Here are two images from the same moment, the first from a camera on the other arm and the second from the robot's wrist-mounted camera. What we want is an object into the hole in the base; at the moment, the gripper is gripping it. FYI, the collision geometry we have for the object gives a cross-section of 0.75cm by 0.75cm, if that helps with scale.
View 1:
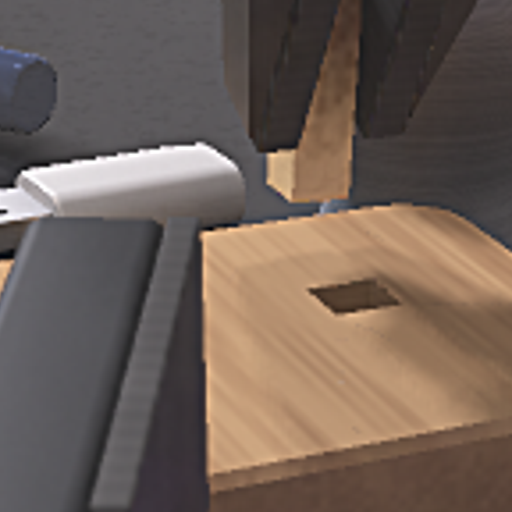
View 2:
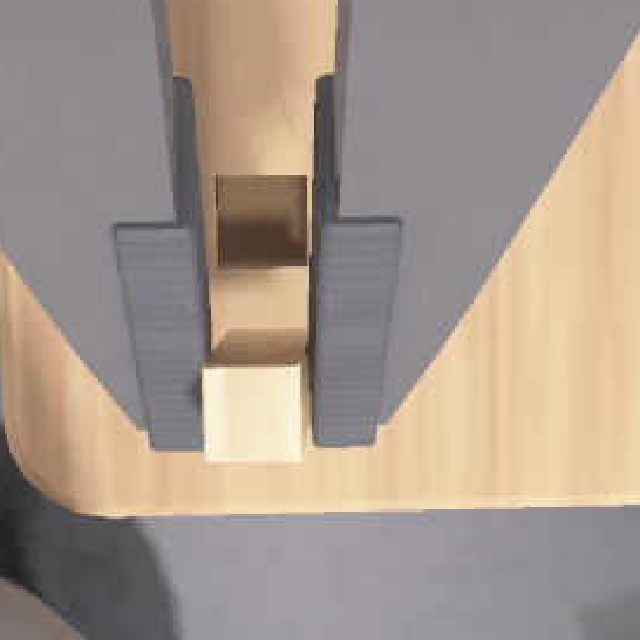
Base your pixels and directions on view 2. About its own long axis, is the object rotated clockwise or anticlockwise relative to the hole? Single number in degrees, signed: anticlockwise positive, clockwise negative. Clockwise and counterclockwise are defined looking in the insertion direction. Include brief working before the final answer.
Across its tip, its midline runs from [230, 370] to [312, 369]
Matched to the hole, that would run from [230, 370] to [312, 369]
So it's rolled about 0°
=> 0
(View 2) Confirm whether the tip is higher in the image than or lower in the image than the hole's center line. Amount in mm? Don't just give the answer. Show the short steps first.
Tip at [271, 370], hole at [262, 221]
Gap along the axis ≈ 8.9 mm
Pushed straight in, it lands at [270, 359]
Its miss has a component of 137.7 px toward the bottom of the picture
Scale that way ≈ 10.6 px/mm
Offset = 137.7 / 10.6 = 13.0 mm
=> lower, 13.0 mm
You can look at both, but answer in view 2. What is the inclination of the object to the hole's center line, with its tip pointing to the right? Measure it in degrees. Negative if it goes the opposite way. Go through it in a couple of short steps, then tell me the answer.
Tip at [271, 370]
20 mm back along its center line: [258, 397]
If it were straight, that would be at [273, 398]
The difference has a component of 14.4 px to the left
At about 12.38 px/mm, that's 14.4 / 12.38 = 1.2 mm
Its tail end leans asin(1.2 / 20) = 3° that way, so its tip points to the right
=> 3
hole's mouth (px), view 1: [354, 296]
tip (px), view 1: [307, 191]
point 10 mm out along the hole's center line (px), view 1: [355, 217]
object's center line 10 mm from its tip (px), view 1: [312, 112]
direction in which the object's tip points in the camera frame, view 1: [-0.08, 0.94, 0.32]
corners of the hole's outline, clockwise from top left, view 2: [215, 176], [306, 174], [308, 266], [217, 268]
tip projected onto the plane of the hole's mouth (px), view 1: [307, 259]
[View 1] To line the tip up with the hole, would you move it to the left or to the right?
right
